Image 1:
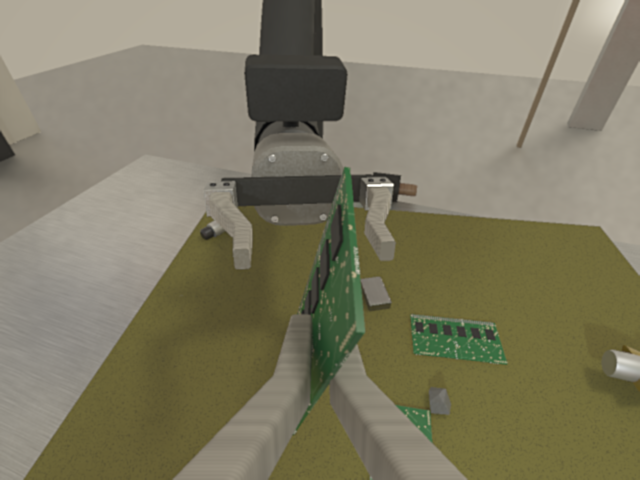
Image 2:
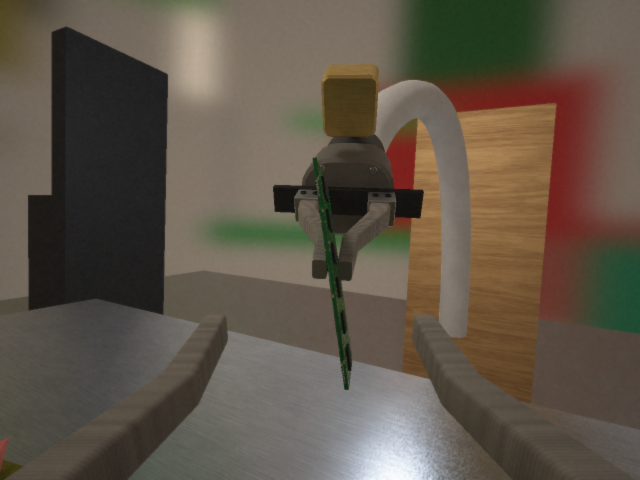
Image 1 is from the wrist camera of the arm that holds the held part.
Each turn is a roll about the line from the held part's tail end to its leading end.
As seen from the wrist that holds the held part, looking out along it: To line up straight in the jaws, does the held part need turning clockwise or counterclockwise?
counterclockwise
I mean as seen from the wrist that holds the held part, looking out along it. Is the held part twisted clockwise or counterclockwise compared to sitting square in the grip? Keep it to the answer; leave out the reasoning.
clockwise
